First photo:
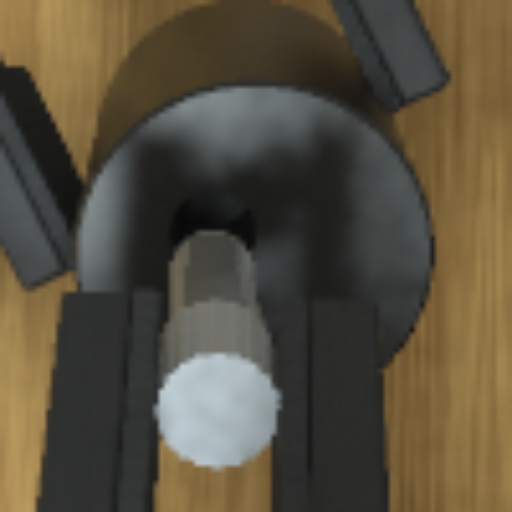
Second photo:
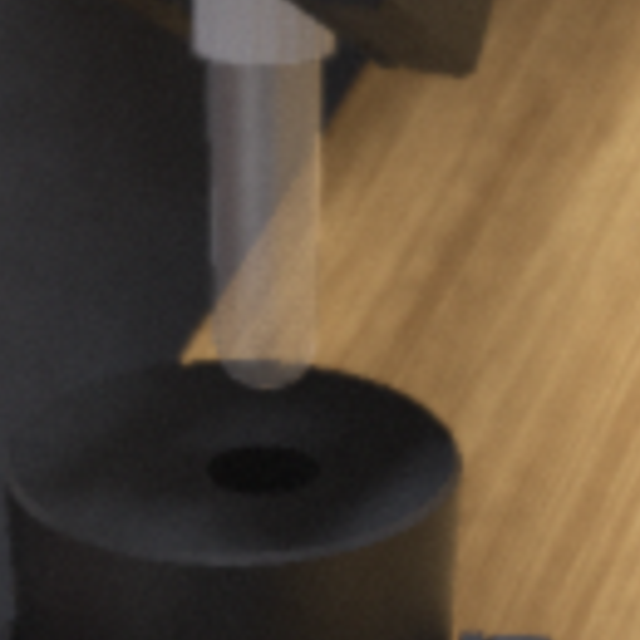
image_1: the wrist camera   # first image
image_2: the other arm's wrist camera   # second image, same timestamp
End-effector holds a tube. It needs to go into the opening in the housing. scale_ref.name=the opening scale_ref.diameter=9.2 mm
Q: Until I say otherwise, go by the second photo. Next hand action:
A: It's lined up and straight, so slide it straight in.
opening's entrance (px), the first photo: (213, 232)
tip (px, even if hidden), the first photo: (211, 257)
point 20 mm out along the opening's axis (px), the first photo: (214, 296)
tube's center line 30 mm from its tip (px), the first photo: (216, 368)
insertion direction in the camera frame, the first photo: [0.00, -0.29, 0.96]
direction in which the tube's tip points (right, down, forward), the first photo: [-0.01, -0.29, 0.96]
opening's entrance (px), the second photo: (262, 469)
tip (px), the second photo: (266, 383)
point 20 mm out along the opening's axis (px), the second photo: (262, 234)
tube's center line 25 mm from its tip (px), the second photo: (264, 67)
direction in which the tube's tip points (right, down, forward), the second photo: [0.01, 0.88, 0.48]
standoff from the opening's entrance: 7.6 mm
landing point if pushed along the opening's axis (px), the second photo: (266, 468)
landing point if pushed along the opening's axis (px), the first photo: (211, 235)
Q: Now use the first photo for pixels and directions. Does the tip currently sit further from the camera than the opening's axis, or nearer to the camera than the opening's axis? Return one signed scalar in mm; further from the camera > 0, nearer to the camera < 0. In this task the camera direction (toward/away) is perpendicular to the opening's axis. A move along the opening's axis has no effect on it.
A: 0.2
